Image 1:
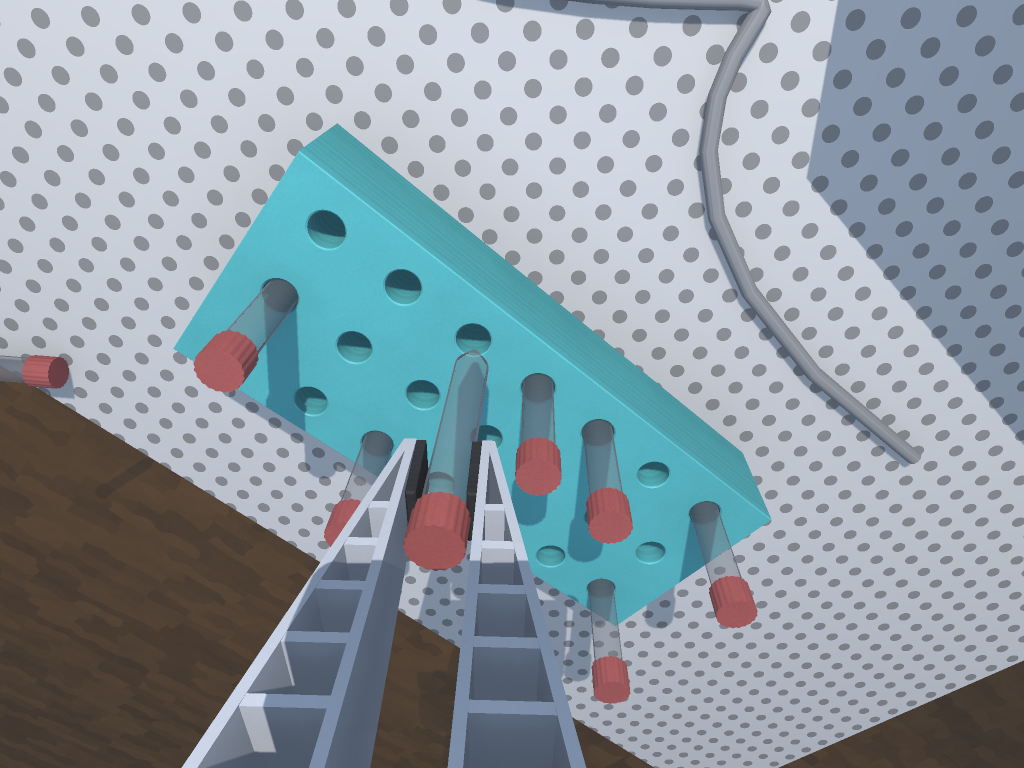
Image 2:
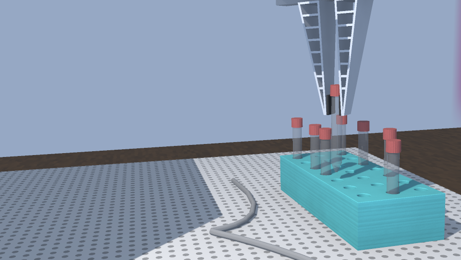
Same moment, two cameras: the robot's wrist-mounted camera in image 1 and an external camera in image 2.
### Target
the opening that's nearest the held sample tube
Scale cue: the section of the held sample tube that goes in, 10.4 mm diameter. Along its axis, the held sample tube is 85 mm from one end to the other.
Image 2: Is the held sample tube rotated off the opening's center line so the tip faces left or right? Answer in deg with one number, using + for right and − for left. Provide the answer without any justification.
-1
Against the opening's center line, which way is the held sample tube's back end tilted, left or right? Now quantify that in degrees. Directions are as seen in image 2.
1° right
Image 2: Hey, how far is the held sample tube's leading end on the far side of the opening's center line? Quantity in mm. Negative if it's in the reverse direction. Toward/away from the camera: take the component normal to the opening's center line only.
0.5
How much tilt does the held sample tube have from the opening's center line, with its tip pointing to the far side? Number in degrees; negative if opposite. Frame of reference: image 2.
1
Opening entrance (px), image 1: [473, 340]
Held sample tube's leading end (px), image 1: [474, 352]
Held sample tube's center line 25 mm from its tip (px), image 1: [465, 394]
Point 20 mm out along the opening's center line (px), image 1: [467, 371]
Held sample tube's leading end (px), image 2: [336, 171]
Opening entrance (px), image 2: [337, 180]
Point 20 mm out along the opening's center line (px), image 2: [337, 160]
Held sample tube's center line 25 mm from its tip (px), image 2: [336, 146]
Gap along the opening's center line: 8.4 mm
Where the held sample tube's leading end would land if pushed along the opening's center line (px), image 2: [336, 180]
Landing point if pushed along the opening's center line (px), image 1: [476, 340]
